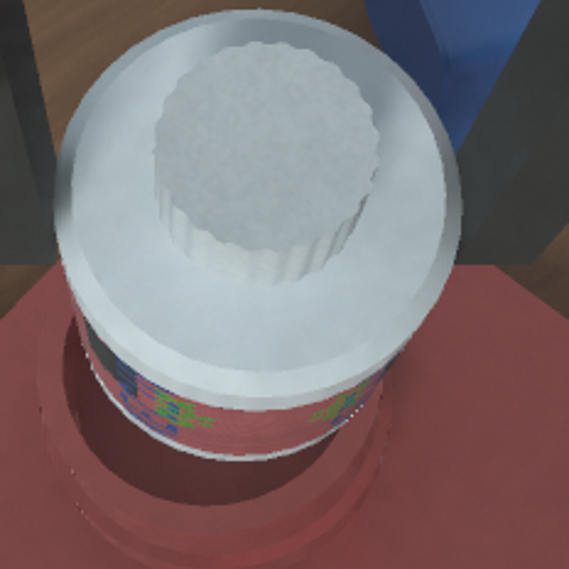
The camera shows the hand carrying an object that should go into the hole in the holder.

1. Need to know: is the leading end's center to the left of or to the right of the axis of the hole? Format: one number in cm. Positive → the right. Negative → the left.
0.50
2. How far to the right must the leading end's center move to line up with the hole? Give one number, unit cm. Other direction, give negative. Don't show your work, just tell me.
-0.50
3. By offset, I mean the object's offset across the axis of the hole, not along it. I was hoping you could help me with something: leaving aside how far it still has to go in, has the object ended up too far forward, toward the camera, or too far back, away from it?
forward
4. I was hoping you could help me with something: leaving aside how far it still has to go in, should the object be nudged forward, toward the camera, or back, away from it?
back
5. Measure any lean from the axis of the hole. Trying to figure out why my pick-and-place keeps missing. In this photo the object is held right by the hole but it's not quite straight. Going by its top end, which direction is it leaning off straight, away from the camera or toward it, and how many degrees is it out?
Toward the camera, 7°
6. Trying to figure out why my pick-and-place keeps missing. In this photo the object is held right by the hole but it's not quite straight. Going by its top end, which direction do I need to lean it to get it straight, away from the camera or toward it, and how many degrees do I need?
Away from the camera, 7°
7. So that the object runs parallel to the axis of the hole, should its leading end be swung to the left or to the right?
Right
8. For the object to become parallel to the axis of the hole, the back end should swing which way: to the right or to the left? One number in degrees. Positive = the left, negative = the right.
4
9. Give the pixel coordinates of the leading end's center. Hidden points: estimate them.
(236, 303)
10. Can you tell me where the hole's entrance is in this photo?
(208, 358)
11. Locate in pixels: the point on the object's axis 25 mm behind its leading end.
(247, 247)
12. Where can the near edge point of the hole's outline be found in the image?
(232, 503)
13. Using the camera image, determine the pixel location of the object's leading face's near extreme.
(260, 445)
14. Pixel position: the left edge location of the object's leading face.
(95, 325)
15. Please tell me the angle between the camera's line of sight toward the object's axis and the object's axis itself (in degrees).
15°
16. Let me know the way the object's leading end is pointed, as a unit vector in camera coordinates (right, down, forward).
[0.00, 0.32, 0.95]
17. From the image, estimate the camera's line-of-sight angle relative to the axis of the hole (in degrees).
19°
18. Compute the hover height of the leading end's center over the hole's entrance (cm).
2.25 cm
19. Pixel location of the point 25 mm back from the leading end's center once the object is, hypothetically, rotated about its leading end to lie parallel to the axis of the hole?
(226, 224)
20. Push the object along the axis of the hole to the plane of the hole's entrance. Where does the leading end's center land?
(244, 359)
